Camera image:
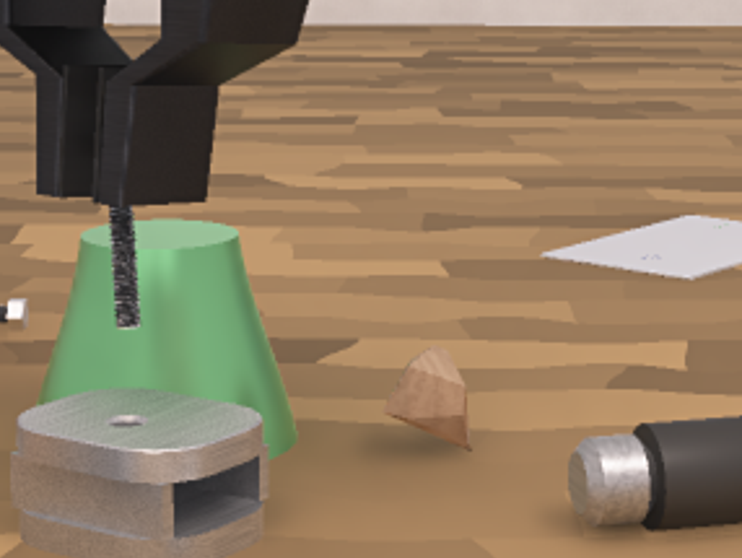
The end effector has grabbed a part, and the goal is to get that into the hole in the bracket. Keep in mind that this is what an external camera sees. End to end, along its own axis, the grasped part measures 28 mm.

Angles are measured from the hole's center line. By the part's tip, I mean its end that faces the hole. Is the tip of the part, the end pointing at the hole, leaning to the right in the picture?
Yes

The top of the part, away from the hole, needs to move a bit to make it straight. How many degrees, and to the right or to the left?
2.5° to the right

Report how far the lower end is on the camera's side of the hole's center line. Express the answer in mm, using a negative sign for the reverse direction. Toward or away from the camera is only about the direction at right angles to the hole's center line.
-0.4
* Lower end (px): (128, 326)
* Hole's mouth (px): (126, 420)
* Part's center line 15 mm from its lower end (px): (123, 247)
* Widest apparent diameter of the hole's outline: 34 px
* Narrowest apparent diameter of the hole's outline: 9 px
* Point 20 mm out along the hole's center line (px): (124, 317)
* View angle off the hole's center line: 74.5 degrees

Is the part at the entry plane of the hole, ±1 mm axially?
No
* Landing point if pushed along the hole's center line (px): (130, 420)
